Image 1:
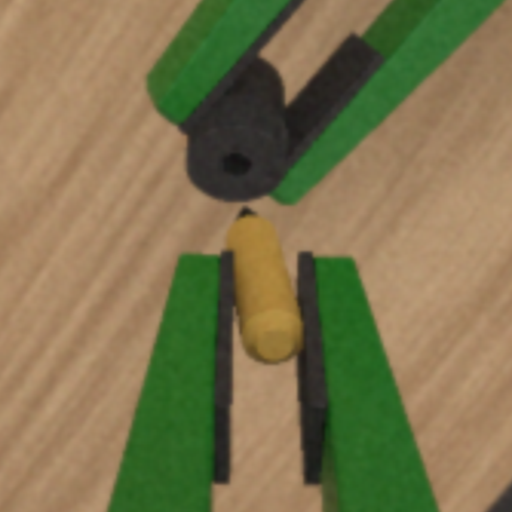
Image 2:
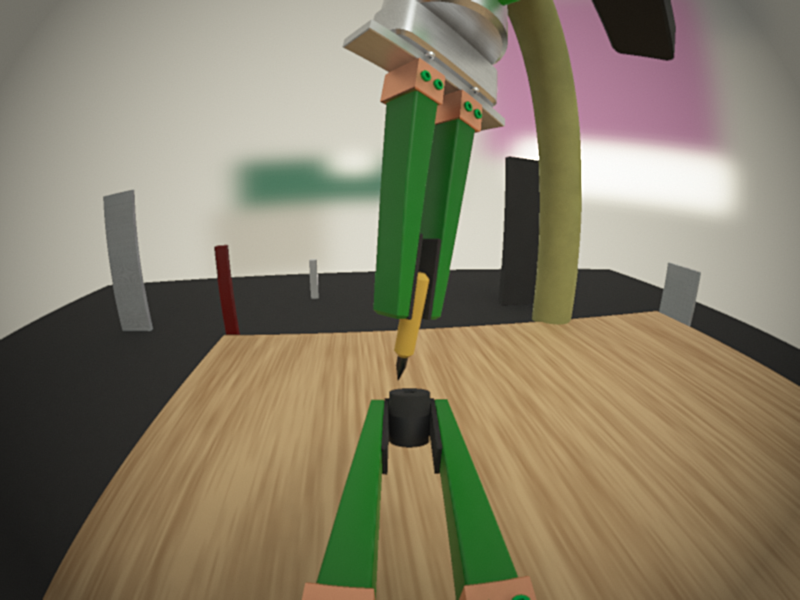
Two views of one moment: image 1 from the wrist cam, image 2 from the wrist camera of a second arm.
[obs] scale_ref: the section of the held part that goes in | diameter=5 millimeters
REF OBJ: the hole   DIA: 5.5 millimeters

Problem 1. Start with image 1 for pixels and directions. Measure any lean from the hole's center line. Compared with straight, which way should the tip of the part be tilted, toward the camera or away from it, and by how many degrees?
Toward the camera, 20°

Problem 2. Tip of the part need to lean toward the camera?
Yes

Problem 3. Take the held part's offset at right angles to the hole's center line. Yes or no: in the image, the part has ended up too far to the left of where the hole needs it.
No

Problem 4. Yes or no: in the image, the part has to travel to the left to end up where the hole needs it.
Yes

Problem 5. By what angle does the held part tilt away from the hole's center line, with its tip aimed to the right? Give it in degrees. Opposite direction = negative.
-5

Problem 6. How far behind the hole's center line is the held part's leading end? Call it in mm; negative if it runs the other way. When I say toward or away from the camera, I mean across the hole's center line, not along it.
+6
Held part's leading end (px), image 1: [244, 207]
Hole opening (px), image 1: [236, 166]
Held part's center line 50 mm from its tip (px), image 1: [274, 343]
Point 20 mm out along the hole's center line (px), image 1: [234, 242]
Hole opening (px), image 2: [409, 391]
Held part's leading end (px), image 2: [398, 380]
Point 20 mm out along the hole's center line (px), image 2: [409, 348]
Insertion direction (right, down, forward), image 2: [0.00, 1.00, -0.09]
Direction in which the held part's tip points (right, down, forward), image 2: [-0.18, 0.96, 0.22]
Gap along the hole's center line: 5 mm
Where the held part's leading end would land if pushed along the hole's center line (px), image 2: [398, 390]
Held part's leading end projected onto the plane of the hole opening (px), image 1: [244, 190]

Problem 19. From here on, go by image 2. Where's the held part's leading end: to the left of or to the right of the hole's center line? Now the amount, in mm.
Left, 5 mm

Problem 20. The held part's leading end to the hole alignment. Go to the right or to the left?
Right
